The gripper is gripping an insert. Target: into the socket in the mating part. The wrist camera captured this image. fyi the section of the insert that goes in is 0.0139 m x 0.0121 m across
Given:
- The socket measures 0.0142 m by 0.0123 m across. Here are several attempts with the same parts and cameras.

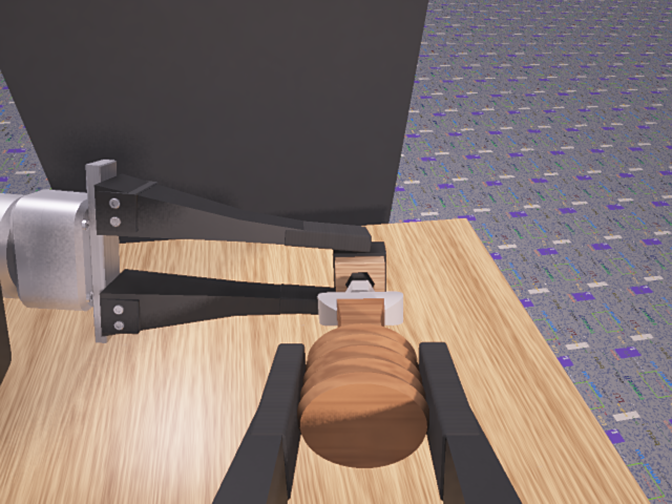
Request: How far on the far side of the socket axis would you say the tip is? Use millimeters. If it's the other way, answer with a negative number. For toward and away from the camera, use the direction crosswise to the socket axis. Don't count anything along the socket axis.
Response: 0.0
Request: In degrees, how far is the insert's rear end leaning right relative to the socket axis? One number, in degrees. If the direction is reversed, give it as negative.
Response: 0
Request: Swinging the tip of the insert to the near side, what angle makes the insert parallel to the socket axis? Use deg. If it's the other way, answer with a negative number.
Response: 0
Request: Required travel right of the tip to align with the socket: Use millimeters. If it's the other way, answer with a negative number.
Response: 0.0
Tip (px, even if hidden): (360, 292)

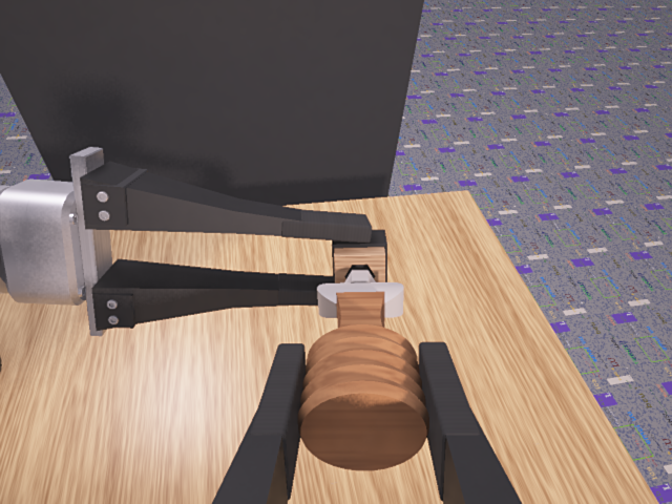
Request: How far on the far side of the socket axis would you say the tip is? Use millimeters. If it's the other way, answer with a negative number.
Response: 0.0
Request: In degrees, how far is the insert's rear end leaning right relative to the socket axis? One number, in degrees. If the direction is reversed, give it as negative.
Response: 0
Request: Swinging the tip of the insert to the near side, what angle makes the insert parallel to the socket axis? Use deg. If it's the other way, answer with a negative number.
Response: 0
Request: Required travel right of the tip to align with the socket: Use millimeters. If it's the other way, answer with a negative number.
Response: 0.0
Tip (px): (360, 281)

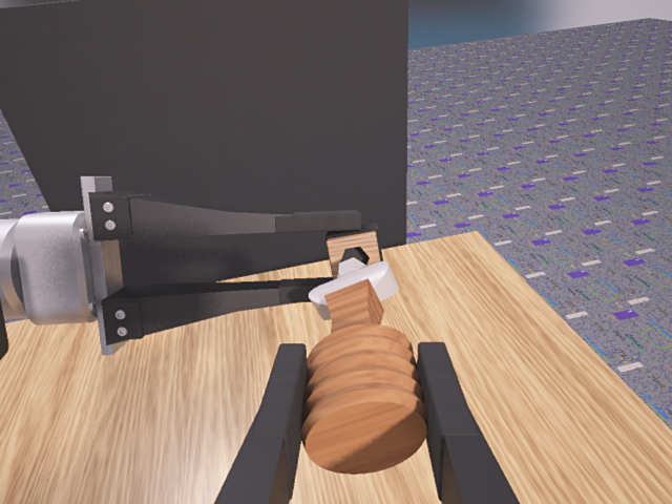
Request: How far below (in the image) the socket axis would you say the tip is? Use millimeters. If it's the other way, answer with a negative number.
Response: 2.2
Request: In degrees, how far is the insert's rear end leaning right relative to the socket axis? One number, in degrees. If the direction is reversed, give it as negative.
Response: 4
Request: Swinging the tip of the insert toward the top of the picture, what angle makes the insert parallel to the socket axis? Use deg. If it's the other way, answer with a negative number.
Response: -18
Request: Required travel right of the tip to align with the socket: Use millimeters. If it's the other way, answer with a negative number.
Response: 1.0
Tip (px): (351, 270)

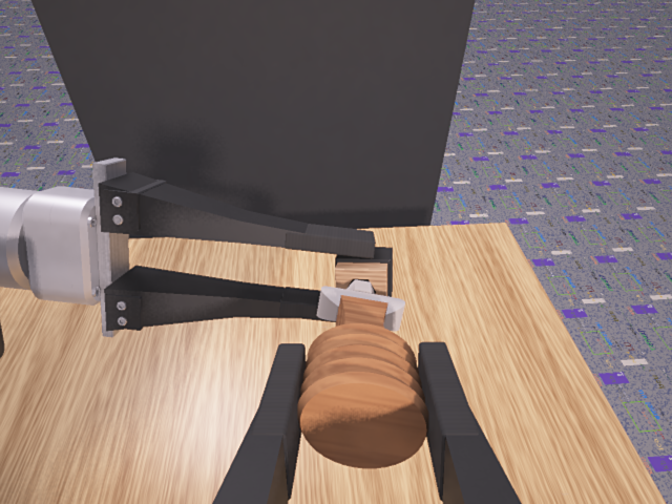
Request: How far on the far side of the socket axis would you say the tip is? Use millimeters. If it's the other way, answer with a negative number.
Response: 0.1
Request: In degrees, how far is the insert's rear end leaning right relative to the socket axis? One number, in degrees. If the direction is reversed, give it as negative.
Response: 6
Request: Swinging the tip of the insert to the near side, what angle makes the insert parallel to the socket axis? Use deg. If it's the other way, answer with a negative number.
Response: 2
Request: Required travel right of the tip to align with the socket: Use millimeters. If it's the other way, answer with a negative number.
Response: 0.1
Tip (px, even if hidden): (360, 292)

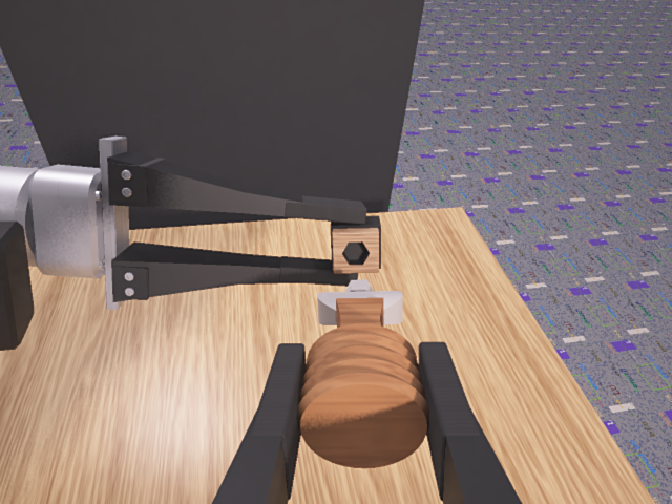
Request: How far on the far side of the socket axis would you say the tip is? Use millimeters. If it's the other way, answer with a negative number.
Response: 9.2
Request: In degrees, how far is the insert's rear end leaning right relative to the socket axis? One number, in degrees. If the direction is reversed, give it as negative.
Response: 0
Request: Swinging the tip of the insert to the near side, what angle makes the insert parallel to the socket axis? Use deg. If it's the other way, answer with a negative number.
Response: 0
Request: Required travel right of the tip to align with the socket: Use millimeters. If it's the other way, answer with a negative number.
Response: -1.5
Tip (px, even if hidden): (359, 291)

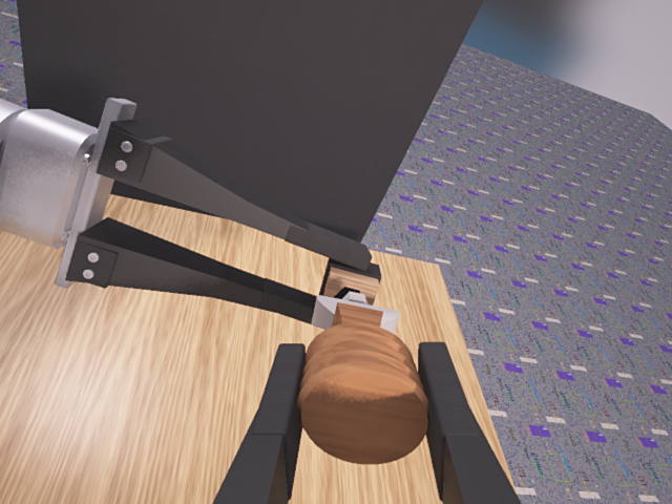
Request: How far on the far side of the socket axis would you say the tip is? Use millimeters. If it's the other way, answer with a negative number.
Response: 0.9
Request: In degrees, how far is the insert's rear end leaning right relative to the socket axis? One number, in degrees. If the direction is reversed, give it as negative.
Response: 1
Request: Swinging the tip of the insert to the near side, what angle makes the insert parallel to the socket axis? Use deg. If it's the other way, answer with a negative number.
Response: 3
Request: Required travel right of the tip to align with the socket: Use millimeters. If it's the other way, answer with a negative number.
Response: -2.5
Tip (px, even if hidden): (354, 304)

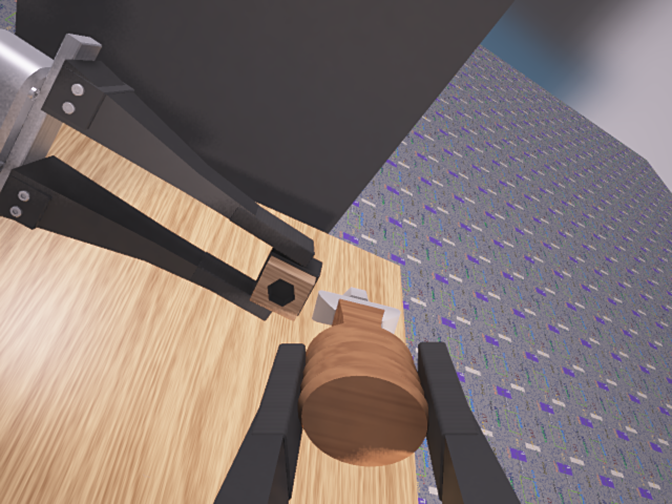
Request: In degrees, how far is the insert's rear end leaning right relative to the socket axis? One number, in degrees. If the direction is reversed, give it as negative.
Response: 1
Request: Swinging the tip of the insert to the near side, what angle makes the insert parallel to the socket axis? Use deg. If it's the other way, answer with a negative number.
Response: 4
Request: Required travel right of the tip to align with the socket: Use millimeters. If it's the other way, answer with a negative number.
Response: -33.6
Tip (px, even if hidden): (354, 300)

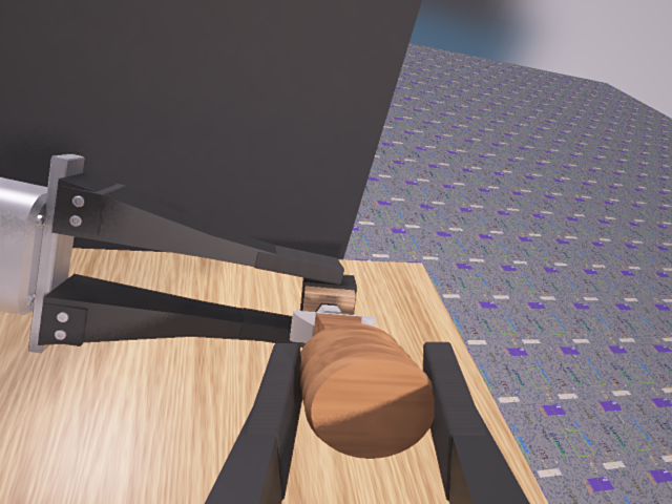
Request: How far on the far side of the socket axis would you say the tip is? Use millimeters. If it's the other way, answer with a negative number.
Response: 0.1
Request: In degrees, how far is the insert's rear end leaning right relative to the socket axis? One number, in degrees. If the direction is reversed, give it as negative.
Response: 7
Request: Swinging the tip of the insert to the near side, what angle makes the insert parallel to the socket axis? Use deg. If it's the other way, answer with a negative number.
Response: 6
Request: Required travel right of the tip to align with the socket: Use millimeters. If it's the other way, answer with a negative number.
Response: 0.0
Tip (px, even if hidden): (327, 317)
